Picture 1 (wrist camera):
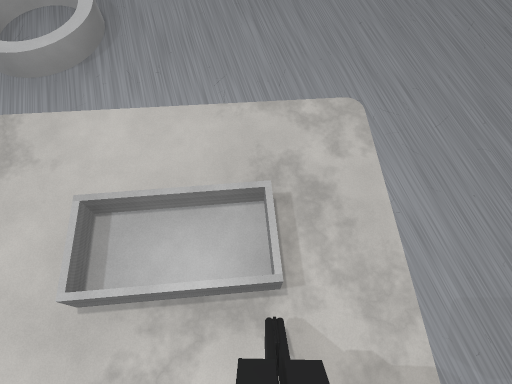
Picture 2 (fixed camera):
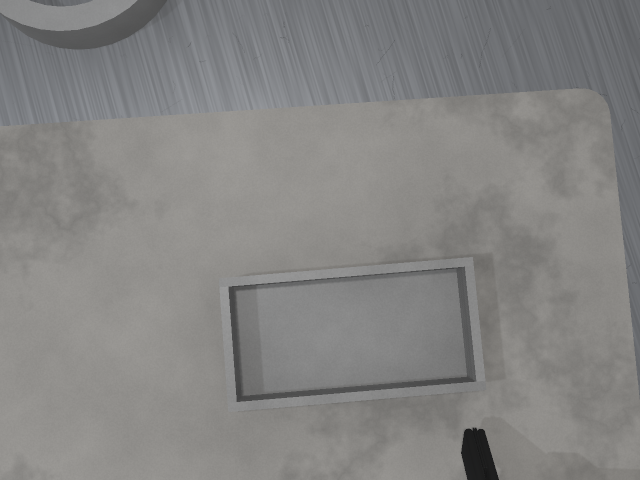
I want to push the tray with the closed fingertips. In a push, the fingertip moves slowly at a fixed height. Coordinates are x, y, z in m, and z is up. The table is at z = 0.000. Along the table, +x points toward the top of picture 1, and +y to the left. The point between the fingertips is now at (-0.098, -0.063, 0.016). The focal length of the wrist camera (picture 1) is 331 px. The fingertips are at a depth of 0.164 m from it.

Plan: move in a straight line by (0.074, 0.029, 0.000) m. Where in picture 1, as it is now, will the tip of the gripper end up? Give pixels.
(222, 197)

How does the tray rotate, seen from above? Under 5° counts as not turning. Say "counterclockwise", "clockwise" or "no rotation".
counterclockwise
